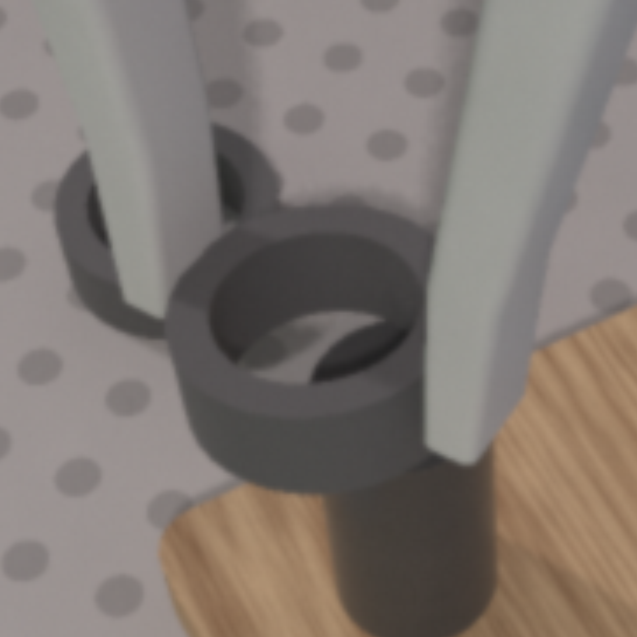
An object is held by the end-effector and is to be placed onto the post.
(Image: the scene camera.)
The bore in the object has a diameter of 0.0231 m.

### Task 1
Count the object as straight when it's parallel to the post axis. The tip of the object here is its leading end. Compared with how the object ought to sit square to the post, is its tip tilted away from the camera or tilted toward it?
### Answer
Toward it
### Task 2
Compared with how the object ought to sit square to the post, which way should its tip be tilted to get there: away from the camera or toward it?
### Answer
Away from the camera
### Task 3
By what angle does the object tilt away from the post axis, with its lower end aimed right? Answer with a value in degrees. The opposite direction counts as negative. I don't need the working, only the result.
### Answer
2
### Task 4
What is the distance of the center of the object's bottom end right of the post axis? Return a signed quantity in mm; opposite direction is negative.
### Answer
-7.7
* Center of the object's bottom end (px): (329, 384)
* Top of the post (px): (399, 394)
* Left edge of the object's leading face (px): (185, 405)
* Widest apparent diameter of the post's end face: 187 px
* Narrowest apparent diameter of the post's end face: 153 px
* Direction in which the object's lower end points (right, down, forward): [0.03, 0.69, 0.72]
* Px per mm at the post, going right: 8.8
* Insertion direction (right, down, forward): [-0.02, 0.59, 0.81]
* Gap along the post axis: 2.5 mm
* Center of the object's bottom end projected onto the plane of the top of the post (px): (331, 397)
